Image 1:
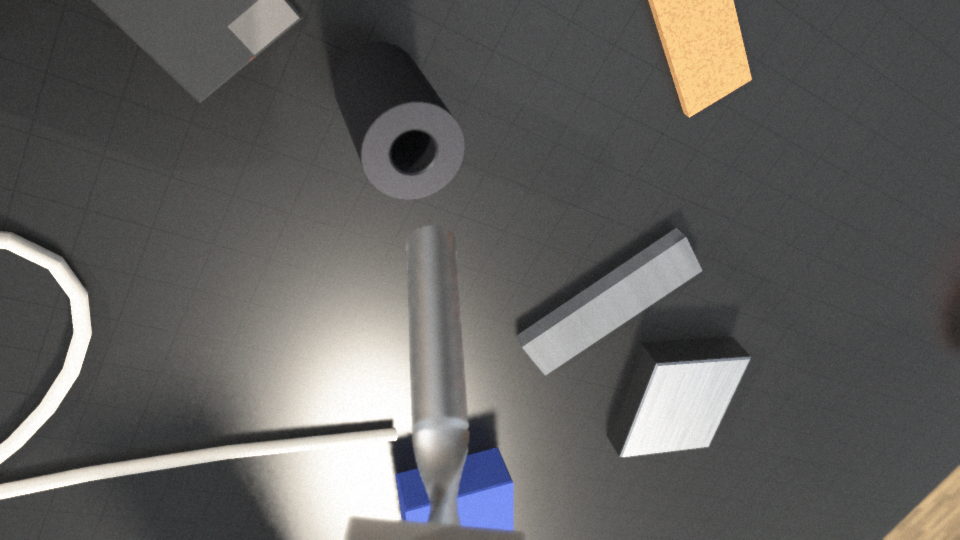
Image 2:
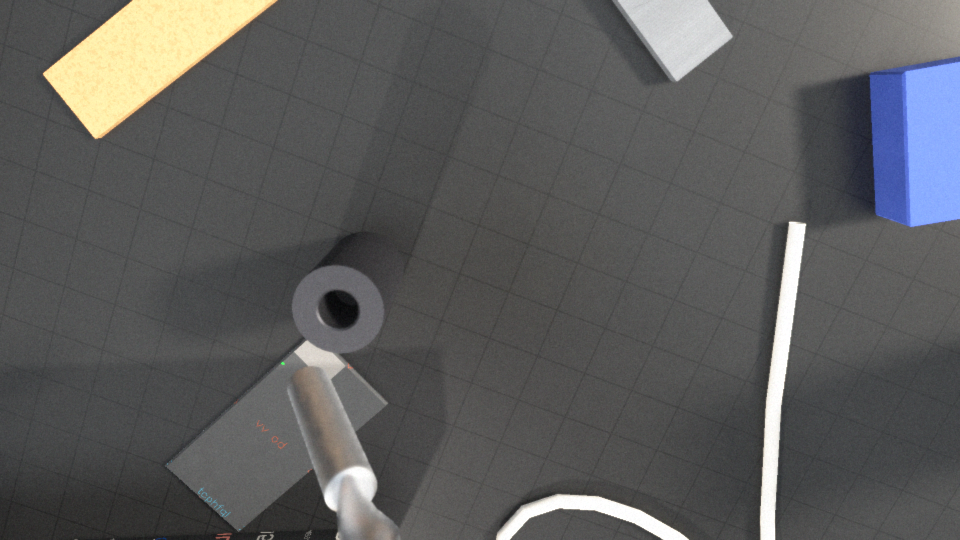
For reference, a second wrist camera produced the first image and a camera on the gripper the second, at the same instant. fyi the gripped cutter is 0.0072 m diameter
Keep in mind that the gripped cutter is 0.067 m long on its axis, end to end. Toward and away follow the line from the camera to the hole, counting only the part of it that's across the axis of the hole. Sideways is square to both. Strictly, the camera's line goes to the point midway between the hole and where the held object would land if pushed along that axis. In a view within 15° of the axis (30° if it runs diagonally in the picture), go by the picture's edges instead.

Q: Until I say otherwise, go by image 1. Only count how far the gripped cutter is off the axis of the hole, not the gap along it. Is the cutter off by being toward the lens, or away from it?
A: Toward the lens, 1.5 mm.
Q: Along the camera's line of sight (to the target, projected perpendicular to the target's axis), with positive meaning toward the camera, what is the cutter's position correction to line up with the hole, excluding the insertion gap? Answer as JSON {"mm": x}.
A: {"mm": -1.5}
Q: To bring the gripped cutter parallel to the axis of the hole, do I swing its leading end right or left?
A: left
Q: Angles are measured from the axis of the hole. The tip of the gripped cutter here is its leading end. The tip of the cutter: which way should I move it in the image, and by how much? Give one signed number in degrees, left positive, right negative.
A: 19°
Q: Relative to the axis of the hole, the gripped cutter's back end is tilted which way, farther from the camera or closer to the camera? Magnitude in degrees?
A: farther, 18 degrees
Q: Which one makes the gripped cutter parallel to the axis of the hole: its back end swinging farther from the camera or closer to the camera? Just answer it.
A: closer
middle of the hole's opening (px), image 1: (413,152)
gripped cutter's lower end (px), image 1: (430,236)
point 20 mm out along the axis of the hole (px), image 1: (442,206)
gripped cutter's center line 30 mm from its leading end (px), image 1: (440,431)
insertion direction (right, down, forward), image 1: [-0.30, -0.55, 0.78]
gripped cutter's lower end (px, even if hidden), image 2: (308,382)
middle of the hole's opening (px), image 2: (338,310)
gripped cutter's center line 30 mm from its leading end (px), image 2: (352,493)
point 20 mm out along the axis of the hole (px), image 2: (315,344)
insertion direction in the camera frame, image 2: [0.02, -0.25, 0.97]
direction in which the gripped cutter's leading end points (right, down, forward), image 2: [-0.40, -0.36, 0.84]
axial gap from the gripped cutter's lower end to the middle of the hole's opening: 28.1 mm
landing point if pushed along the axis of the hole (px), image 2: (341,328)
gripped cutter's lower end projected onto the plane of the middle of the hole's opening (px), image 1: (391,155)
